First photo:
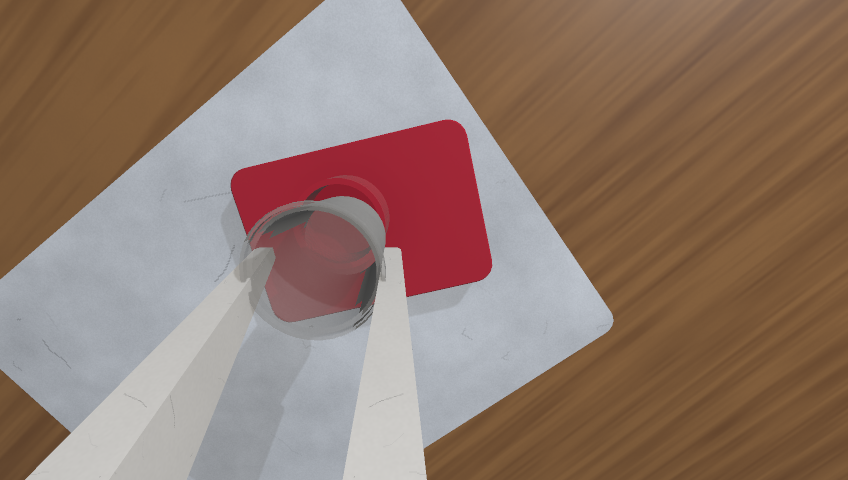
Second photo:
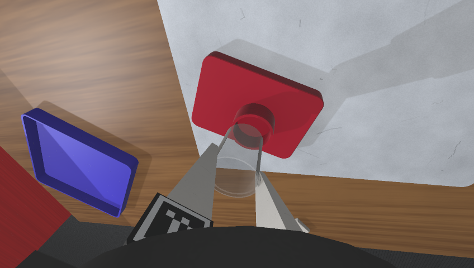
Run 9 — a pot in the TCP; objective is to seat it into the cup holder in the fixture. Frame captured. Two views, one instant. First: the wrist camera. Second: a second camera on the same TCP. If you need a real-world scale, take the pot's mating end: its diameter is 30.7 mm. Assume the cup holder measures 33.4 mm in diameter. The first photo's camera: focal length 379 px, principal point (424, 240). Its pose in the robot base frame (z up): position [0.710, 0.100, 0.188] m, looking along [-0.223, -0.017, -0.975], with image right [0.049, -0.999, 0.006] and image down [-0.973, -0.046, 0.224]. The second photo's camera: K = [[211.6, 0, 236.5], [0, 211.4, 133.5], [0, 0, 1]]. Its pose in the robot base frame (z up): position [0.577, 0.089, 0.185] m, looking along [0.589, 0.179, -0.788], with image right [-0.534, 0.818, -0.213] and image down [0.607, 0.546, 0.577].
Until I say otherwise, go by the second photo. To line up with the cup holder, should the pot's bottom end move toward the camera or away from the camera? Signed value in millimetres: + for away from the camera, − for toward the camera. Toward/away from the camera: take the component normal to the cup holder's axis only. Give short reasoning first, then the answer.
The second photo: leading end at (244, 139), cup holder at (251, 133)
The first photo: leading end at (344, 237), cup holder at (339, 224)
Let g be the gap along the axis, d the offset away from the second photo's camera, and s the offset to the right in the second photo
s ≈ -4.5 mm
In the second photo it looks 6.6 mm out along the axis: 0.6 g + 0.8 d + 0.02 s = 6.6
In the first photo it looks 4.8 mm across the axis (down is positive): -0.93 d - 0.36 s = 4.8
Solving: g = 15.7 mm, d = -3.4 mm
Final answer: 3.4
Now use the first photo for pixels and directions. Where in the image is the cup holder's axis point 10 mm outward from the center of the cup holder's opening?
(333, 229)
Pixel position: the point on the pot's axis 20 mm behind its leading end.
(332, 251)
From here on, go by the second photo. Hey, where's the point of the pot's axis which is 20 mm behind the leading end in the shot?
(239, 155)
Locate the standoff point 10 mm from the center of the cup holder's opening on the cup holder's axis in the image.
(249, 139)
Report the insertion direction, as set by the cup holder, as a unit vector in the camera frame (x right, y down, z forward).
[0.21, -0.58, 0.79]
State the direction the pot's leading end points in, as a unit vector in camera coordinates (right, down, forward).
[0.22, -0.57, 0.79]
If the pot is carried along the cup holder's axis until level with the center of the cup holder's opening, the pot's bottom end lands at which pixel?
(247, 128)
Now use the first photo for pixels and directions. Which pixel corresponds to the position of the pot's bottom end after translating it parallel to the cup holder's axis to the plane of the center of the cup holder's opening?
(352, 228)
